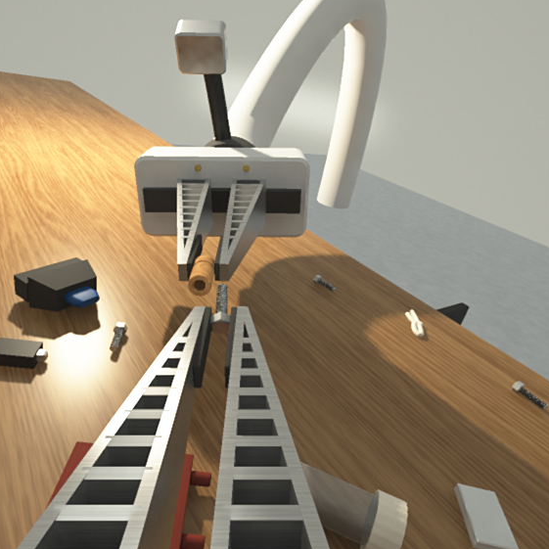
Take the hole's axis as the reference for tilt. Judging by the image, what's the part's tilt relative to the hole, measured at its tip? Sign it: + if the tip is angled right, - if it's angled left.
-5°
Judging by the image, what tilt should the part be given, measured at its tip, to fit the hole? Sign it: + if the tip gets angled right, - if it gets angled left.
5°
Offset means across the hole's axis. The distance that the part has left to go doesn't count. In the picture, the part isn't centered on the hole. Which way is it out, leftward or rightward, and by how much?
Rightward, 10.0 mm
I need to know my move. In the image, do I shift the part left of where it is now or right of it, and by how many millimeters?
Left of it, 10.0 mm
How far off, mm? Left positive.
-10.0 mm
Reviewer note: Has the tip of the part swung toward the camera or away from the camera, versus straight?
The tip has swung 13° toward the camera.
